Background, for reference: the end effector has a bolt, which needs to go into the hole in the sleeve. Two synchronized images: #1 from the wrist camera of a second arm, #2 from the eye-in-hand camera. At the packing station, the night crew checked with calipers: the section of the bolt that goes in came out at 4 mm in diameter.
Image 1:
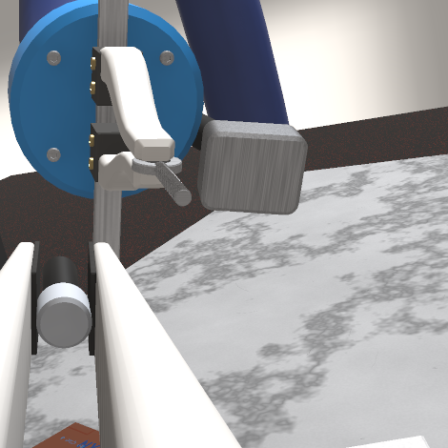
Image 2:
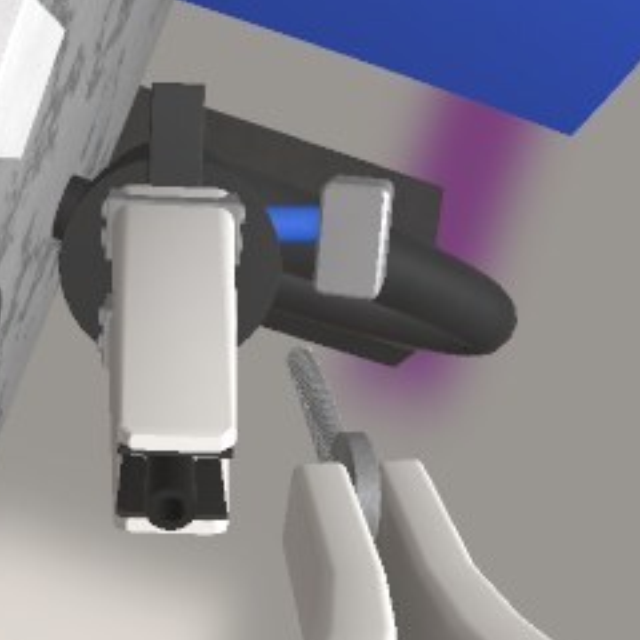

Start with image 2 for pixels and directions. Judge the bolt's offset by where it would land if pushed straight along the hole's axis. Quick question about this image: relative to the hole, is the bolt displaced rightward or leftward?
It's displaced rightward.
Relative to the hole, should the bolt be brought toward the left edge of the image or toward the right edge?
It should be brought toward the left edge.
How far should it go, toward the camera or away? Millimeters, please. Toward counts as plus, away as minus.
-24.2 mm
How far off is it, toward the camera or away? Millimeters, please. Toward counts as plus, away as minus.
+24.2 mm
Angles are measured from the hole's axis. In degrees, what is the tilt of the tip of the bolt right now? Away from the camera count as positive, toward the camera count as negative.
-3°
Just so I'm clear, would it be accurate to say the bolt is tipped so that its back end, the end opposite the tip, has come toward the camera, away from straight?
No
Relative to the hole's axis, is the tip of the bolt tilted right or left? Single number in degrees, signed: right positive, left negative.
-1
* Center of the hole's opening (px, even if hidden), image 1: [59, 272]
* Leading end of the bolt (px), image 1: [183, 198]
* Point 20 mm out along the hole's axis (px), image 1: [57, 244]
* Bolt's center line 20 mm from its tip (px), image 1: [165, 175]
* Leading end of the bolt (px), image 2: [300, 358]
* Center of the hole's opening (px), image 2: [170, 509]
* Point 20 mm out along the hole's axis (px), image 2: [170, 593]
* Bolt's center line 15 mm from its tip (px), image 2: [321, 415]
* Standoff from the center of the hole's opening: 5.4 mm
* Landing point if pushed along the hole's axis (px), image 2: [294, 342]
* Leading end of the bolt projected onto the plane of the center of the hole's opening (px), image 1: [187, 204]
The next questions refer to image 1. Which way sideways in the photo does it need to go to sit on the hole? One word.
left
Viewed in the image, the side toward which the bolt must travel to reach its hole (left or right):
Left
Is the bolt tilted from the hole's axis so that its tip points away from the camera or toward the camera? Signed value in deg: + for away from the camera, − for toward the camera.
2
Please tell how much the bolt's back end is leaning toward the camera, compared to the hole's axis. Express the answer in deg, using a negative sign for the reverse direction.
2
